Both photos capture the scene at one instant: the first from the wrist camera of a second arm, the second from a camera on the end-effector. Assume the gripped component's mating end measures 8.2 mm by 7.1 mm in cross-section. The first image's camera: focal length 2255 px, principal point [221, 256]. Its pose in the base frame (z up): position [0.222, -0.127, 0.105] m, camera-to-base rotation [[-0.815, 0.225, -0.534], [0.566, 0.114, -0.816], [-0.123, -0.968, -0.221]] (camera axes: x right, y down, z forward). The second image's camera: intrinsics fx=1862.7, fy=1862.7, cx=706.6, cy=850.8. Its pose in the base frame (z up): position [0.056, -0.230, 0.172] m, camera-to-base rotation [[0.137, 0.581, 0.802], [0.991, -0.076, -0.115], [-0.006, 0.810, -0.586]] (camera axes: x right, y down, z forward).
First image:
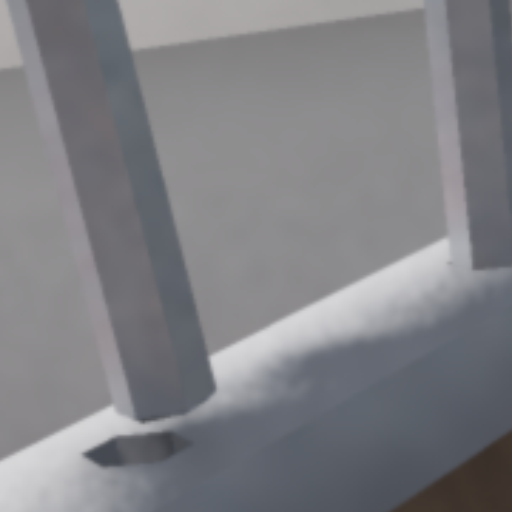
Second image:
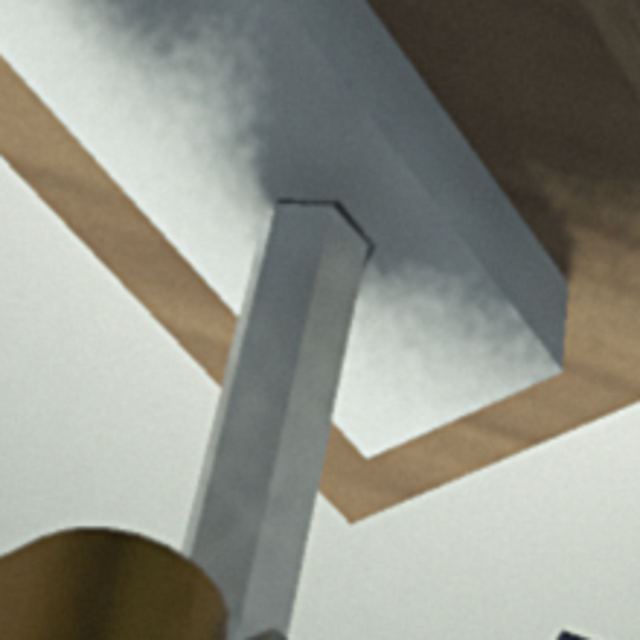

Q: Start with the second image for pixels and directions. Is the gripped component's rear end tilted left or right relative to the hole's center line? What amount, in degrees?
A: Left, 1°
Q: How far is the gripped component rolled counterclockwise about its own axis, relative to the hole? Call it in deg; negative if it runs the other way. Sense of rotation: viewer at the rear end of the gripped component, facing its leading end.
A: +1
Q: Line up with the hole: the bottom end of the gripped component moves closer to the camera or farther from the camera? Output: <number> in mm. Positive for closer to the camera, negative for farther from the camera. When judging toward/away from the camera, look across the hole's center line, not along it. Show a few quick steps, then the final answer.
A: The second image: leading end at [313, 238], hole at [316, 245]
The first image: leading end at [167, 406], hole at [137, 448]
Let g be the gap along the axis, d the offset away from the second image's camera, and s the offset to the right in the second image
s ≈ -0.3 mm
In the second image it looks -0.4 mm out along the axis: 0.61 g + 0.79 d = -0.4
In the first image it looks 2.9 mm out along the axis: 0.95 g - 0.02 d - 0.3 s = 2.9
Solving: g = 2.9 mm, d = -2.7 mm
Answer: -2.7
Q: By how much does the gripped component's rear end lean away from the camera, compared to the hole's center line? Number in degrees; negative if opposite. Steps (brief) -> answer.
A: Leading end at [313, 238]
30 mm back along its center line: [241, 560]
If it were straight, that would be at [252, 528]
The difference has a component of 37.0 px farther from the camera
At about 10.71 px/mm, that's 37.0 / 10.71 = 3.5 mm
Its rear end leans asin(3.5 / 30) = 7° that way, so its leading end points closer to the camera
Answer: +7
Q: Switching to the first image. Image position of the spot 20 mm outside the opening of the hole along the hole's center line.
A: [102, 198]
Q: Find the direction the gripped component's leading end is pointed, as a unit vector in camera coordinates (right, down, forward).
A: [0.24, 0.95, 0.22]
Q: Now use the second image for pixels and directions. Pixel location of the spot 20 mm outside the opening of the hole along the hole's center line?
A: [279, 424]
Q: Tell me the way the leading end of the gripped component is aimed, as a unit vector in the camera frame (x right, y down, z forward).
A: [0.05, -0.87, 0.50]
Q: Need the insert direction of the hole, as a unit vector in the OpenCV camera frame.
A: [0.01, -0.81, 0.59]
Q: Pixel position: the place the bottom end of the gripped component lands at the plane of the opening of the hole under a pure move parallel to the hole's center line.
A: [318, 214]
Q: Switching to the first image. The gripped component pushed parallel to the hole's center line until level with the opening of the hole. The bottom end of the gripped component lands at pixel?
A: [172, 442]
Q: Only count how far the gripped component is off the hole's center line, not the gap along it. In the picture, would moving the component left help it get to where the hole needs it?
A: Yes
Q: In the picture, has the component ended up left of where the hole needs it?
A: No
